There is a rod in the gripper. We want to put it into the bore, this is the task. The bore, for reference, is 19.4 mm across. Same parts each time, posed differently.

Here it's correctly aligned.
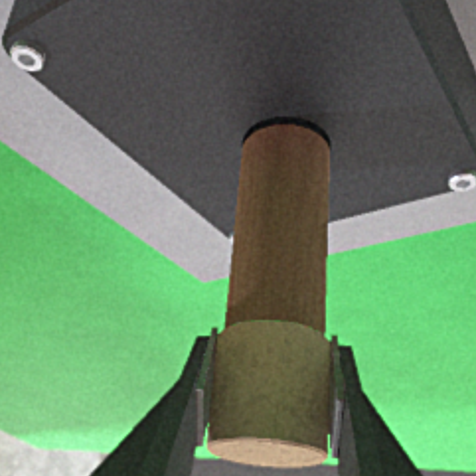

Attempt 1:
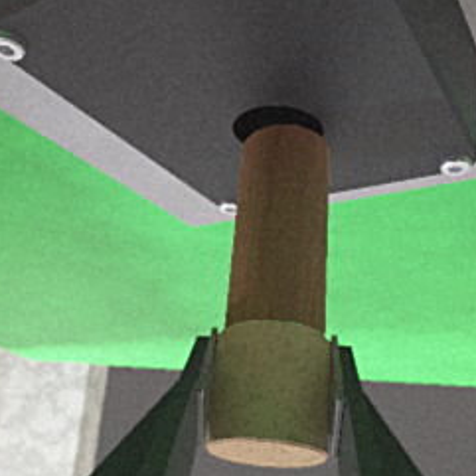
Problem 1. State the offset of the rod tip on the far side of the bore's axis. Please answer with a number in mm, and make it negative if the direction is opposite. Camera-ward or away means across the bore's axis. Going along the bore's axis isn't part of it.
4

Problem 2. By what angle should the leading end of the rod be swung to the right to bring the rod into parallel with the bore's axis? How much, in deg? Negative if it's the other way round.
0
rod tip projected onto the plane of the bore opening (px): (286, 141)
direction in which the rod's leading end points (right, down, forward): [0.09, -0.90, 0.44]
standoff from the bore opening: 1 mm

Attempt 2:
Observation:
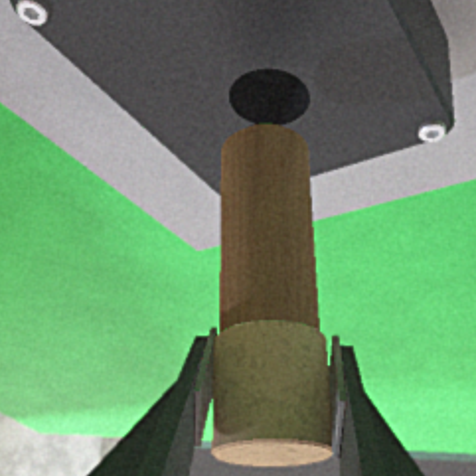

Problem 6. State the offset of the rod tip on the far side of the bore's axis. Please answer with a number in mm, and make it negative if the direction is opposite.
-5

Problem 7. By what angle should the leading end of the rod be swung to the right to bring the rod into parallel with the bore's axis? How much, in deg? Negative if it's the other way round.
5
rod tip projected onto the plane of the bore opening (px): (269, 83)
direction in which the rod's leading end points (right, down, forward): [0.00, -0.90, 0.44]
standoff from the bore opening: 18 mm

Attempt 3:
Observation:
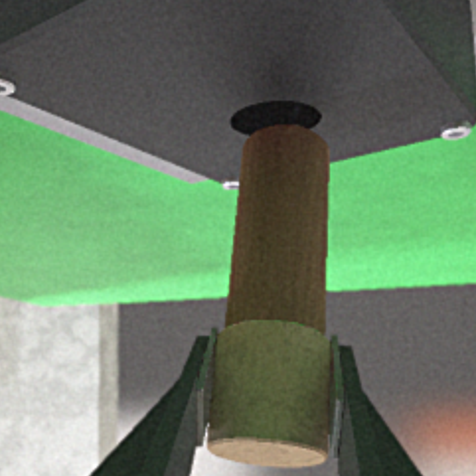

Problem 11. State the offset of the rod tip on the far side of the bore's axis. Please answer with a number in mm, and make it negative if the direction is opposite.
5

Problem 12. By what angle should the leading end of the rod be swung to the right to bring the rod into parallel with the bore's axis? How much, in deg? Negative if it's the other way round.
-5
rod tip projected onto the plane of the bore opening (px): (285, 129)
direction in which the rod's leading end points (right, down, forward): [0.09, -0.90, 0.44]
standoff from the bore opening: 4 mm

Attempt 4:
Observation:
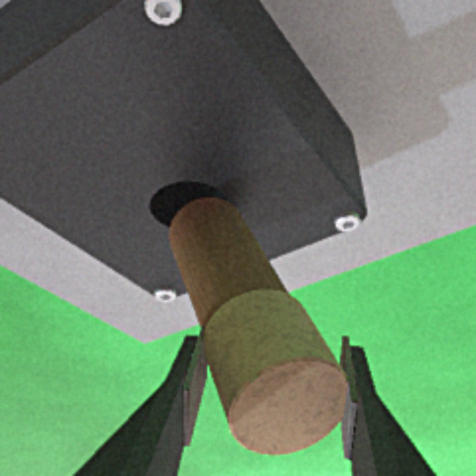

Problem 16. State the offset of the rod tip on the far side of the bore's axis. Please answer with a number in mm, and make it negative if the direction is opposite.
4

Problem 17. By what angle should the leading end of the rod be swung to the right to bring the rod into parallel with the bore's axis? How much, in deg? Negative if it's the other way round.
11
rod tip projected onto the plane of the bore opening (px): (205, 217)
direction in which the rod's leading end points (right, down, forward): [-0.25, -0.52, 0.82]
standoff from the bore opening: 4 mm

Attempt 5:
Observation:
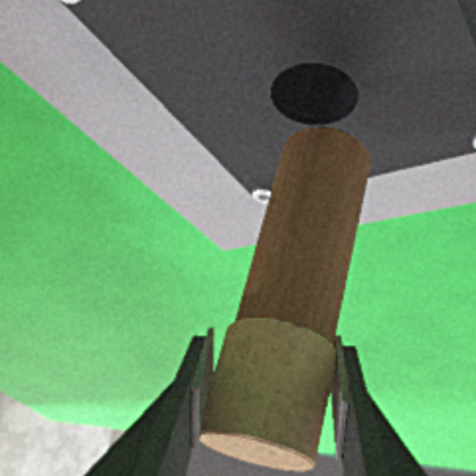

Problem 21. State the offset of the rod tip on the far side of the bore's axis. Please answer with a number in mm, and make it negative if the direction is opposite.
3

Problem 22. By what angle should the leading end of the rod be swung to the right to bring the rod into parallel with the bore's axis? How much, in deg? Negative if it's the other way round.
-6
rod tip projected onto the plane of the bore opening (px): (333, 106)
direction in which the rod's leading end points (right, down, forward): [0.25, -0.88, 0.41]
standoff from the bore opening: 12 mm

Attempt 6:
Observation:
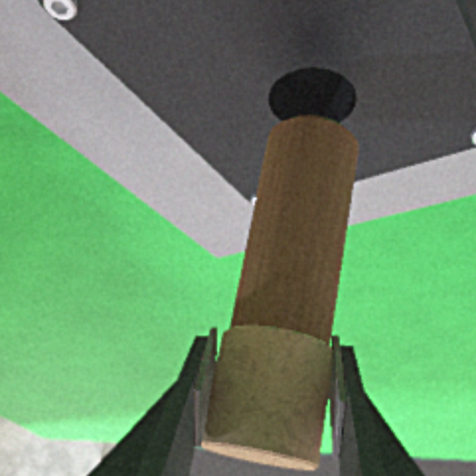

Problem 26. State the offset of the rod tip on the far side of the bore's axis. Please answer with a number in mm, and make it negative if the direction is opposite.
-2

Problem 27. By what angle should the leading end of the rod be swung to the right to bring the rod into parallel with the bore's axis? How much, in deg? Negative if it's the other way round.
-6
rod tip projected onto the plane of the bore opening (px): (316, 94)
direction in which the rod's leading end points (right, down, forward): [0.19, -0.92, 0.33]
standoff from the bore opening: 12 mm

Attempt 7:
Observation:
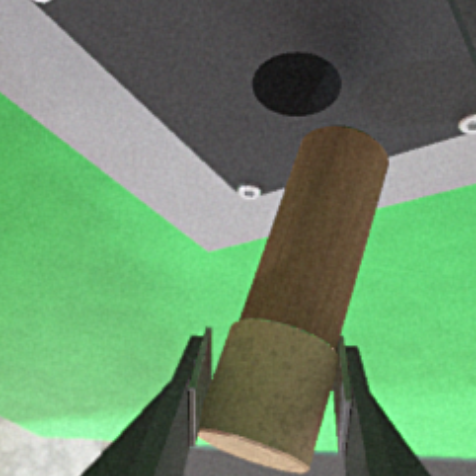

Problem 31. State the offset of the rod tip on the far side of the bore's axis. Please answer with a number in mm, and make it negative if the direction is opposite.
5

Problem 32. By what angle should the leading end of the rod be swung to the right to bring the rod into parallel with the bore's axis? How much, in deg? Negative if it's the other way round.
-14
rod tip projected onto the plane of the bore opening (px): (346, 101)
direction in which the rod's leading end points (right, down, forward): [0.32, -0.88, 0.36]
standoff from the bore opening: 13 mm
